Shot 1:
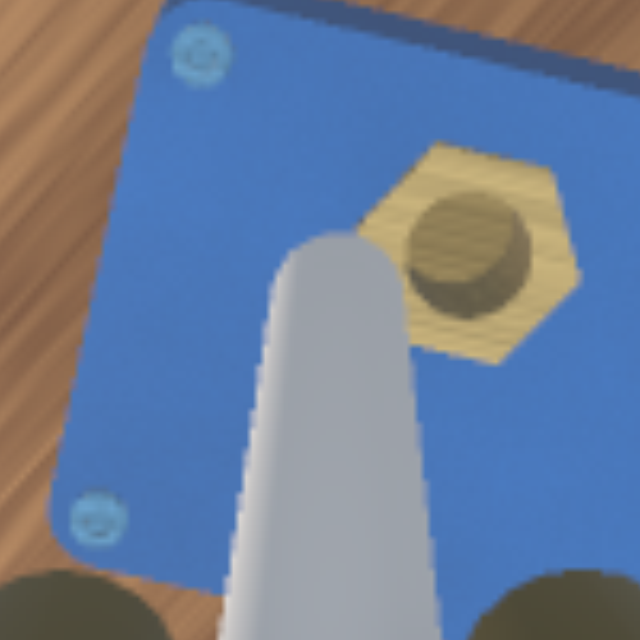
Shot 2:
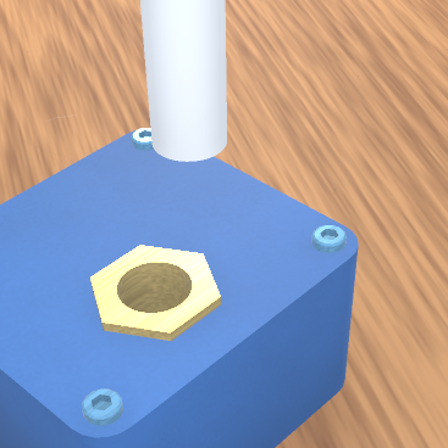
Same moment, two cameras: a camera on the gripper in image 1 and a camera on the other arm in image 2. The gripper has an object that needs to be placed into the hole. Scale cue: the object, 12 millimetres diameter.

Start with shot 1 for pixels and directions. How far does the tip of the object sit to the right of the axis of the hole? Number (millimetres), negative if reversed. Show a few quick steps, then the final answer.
Tip at (337, 298), hole at (468, 256)
Gap along the axis ≈ 20.4 mm
Pushed straight in, it lands at (330, 258)
Its miss has a component of 138.4 px to the left
Scale that way ≈ 10.08 px/mm
Offset = 138.4 / 10.08 = 13.7 mm
=> -13.7
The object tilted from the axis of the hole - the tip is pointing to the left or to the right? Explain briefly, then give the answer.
Tip at (337, 298)
50 mm back along its center line: (334, 435)
If it were straight, that would be at (362, 435)
The difference has a component of 28.1 px to the left
At about 13.91 px/mm, that's 28.1 / 13.91 = 2.0 mm
Its back end leans asin(2.0 / 50) = 2° that way, so its tip points to the right
=> right
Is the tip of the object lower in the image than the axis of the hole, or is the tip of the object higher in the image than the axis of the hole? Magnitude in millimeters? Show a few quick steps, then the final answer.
Tip at (337, 298), hole at (468, 256)
Gap along the axis ≈ 20.4 mm
Pushed straight in, it lands at (330, 258)
Its miss has a component of 2.7 px toward the bottom of the picture
Scale that way ≈ 10.04 px/mm
Offset = 2.7 / 10.04 = 0.3 mm
=> lower, 0.3 mm
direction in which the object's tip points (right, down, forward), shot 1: [0.05, -0.33, 0.94]
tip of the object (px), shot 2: (189, 141)
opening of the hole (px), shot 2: (154, 286)
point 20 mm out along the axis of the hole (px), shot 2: (142, 188)
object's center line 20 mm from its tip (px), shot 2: (183, 18)
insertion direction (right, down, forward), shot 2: [0.04, 0.68, 0.74]
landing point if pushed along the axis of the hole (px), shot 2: (197, 240)
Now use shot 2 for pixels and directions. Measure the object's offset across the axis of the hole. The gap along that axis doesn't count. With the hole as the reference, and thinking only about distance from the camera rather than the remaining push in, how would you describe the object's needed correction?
Closer to the camera
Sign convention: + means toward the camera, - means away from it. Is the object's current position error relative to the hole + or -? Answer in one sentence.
The error is -.
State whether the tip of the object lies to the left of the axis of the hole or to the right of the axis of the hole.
right
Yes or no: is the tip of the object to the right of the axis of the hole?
yes
